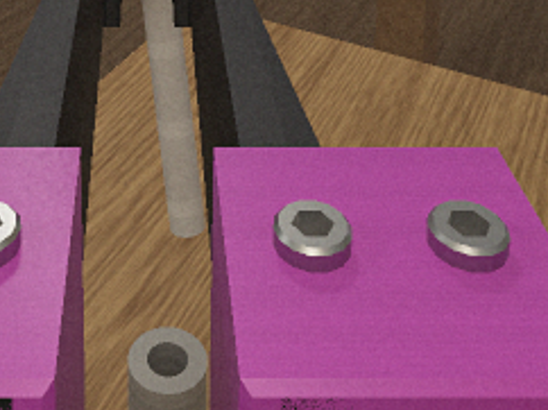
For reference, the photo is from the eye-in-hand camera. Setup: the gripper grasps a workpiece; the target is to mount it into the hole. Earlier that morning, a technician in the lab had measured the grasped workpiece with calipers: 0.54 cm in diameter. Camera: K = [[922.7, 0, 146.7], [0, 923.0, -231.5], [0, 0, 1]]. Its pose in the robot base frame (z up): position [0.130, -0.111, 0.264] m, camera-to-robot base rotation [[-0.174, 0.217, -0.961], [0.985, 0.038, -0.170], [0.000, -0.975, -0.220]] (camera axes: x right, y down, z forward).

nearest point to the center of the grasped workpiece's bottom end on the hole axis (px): [168, 232]
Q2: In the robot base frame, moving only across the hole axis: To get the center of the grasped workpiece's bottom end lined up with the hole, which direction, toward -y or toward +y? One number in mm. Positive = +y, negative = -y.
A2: -3
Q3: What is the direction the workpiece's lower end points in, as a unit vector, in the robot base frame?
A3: [0.11, 0.14, -0.98]
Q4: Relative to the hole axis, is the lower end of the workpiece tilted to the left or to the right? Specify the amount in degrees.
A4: right, 7°
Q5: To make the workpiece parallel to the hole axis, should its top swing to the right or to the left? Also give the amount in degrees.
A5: right, 7°
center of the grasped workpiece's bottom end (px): [187, 226]
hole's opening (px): [167, 359]
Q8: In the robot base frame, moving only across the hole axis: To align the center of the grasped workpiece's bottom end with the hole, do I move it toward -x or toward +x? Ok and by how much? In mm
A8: +x, 2 mm
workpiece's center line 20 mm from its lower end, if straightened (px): [189, 109]
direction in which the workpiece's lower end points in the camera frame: [0.12, 0.99, 0.09]
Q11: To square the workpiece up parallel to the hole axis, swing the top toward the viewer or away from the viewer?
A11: toward
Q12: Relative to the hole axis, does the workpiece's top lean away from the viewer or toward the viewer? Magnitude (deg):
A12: away, 7°
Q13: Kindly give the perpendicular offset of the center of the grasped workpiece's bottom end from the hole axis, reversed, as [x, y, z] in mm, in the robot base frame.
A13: [1.7, -2.7, 0.0]
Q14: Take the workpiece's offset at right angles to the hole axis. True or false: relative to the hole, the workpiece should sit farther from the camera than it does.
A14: False
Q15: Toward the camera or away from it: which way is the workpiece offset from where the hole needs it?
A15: Away
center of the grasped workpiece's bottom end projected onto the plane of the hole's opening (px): [186, 353]
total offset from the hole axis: 3 mm
